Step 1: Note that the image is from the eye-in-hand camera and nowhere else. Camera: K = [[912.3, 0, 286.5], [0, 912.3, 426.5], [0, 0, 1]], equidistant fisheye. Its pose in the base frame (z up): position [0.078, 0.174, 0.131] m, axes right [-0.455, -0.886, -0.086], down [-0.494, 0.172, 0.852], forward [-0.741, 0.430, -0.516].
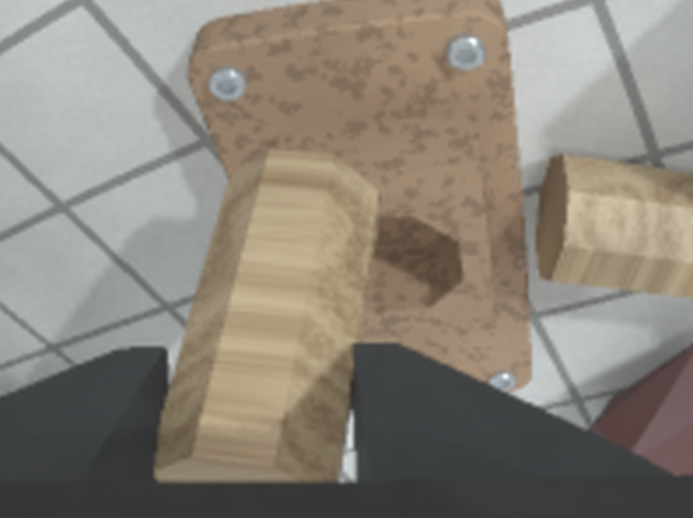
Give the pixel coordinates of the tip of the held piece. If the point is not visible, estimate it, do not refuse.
x=303, y=205
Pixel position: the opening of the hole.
x=391, y=267
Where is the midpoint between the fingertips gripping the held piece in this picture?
x=260, y=374
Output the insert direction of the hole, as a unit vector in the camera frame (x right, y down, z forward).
[0.09, -0.85, 0.52]
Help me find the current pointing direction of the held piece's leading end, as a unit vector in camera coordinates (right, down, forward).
[0.16, -0.85, 0.50]
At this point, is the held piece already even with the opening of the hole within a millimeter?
yes
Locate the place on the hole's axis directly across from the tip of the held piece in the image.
x=391, y=272
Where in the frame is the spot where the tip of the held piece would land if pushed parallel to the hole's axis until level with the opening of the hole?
x=304, y=200
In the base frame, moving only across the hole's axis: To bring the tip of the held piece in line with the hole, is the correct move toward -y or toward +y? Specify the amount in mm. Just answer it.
-y, 5 mm
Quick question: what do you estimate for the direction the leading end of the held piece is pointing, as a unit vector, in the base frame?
[-0.02, -0.08, -1.00]
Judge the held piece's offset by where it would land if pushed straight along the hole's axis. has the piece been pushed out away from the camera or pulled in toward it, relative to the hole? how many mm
pulled in toward the camera, 12 mm
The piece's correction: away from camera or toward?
Away from the camera.
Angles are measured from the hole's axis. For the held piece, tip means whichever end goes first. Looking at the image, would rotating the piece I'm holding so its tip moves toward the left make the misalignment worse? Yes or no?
No
